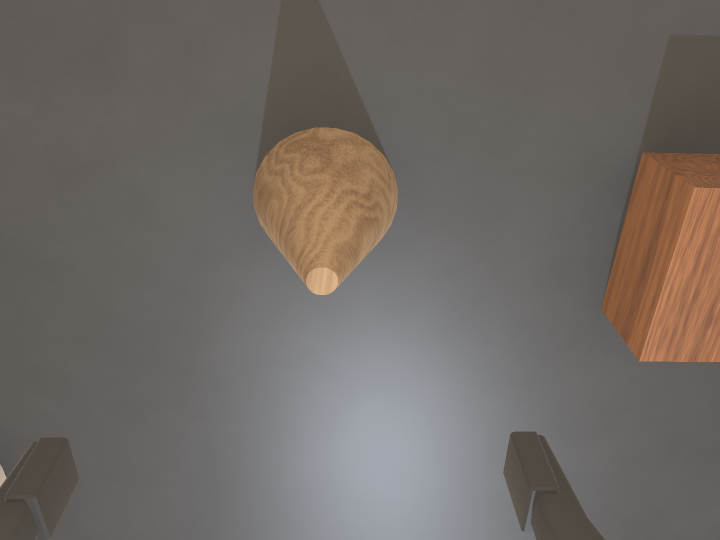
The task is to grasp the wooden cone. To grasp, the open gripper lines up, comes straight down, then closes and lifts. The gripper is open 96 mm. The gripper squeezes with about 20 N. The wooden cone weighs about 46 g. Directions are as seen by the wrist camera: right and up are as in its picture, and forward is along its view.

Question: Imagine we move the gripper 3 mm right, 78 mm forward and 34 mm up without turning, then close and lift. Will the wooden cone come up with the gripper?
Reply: No

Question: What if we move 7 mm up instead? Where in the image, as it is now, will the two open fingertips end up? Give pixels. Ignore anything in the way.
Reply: (74, 426) and (506, 421)

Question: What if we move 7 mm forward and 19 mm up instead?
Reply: (90, 367) and (500, 364)

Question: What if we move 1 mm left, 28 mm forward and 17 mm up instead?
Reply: (121, 360) and (478, 358)
